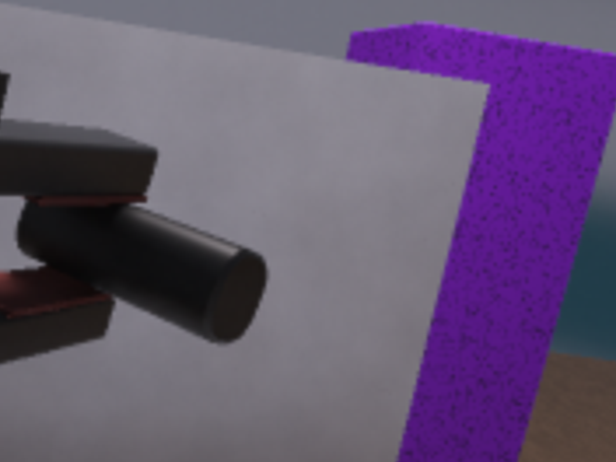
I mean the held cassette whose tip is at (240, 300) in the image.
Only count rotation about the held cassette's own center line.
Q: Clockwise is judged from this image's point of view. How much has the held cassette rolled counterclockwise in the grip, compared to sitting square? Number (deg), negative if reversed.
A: -15
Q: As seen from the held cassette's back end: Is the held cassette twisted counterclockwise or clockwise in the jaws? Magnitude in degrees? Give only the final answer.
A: Counterclockwise, 15 degrees
